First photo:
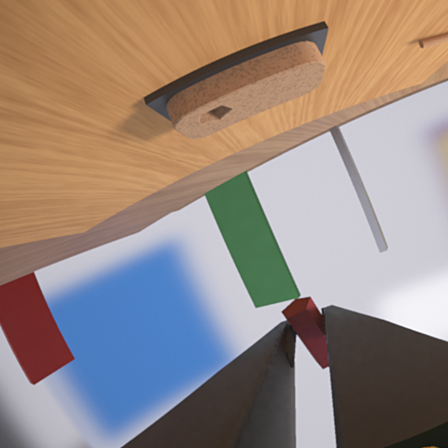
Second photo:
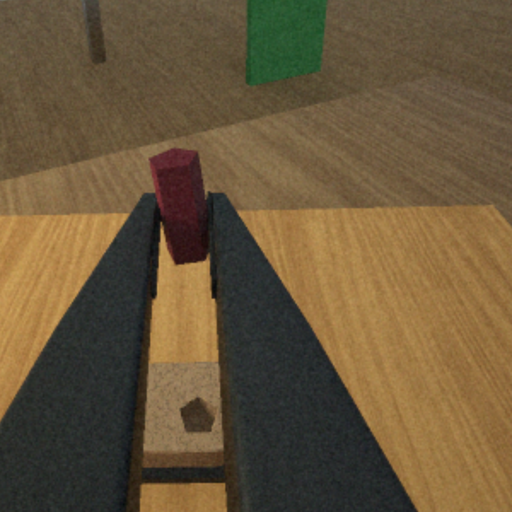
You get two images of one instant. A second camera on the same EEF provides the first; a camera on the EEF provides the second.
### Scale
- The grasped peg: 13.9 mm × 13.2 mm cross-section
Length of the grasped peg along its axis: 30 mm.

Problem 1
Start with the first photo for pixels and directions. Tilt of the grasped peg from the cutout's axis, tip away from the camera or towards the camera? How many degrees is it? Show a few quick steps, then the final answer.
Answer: If it were straight, the grasped peg would be seen about 109° from end-on
It's seen about 115° from end-on
Its tail end leans 115 - 109 = 6° away from the camera, so its tip points towards the camera
=> towards, 6°
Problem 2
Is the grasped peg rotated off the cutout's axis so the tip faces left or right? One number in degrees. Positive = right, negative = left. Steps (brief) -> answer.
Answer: Tip at (295, 306)
20 mm back along its center line: (319, 341)
If it were straight, that would be at (314, 346)
The difference has a component of 6.2 px right
At about 2.36 px/mm, that's 6.2 / 2.36 = 2.6 mm
Its tail end leans asin(2.6 / 20) = 7° that way, so its tip points left
=> -7
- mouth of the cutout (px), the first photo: (214, 115)
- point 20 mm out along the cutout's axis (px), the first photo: (232, 159)
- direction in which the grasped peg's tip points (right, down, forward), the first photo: [-0.49, -0.85, -0.21]
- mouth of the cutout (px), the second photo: (198, 415)
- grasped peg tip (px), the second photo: (190, 250)
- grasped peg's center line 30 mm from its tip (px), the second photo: (173, 159)
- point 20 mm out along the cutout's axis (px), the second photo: (197, 382)
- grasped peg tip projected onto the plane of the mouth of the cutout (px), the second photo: (199, 418)
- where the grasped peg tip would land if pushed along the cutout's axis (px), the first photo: (213, 114)
